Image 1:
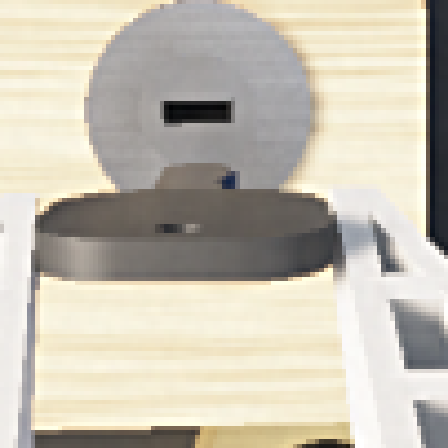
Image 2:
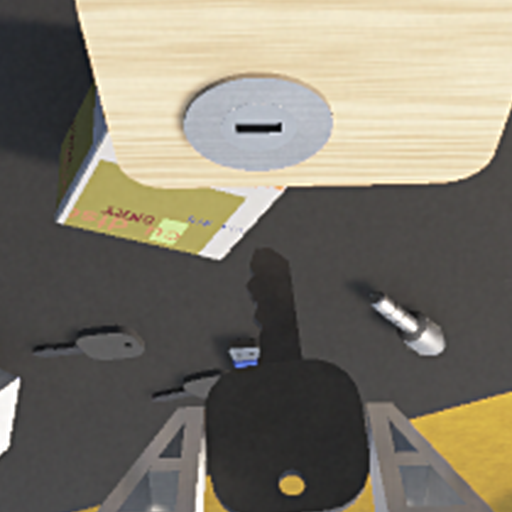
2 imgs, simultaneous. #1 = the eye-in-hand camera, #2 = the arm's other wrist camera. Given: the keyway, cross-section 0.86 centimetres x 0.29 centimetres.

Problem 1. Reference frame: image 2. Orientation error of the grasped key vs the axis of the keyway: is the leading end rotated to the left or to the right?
left
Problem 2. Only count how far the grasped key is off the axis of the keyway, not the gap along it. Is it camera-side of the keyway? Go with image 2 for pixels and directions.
Yes.
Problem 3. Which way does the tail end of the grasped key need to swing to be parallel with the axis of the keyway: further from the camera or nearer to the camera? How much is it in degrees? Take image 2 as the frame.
nearer, 1°
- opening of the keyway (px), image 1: (197,112)
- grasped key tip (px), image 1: (205,174)
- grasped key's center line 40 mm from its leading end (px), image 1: (180,246)
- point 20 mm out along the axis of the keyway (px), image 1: (204,133)
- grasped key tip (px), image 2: (262,251)
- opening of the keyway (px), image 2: (258,128)
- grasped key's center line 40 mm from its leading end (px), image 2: (291,478)
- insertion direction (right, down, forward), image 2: [-0.02, -0.92, 0.40]
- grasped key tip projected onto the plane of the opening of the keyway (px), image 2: (259,117)
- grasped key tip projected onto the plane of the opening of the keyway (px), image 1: (196,138)
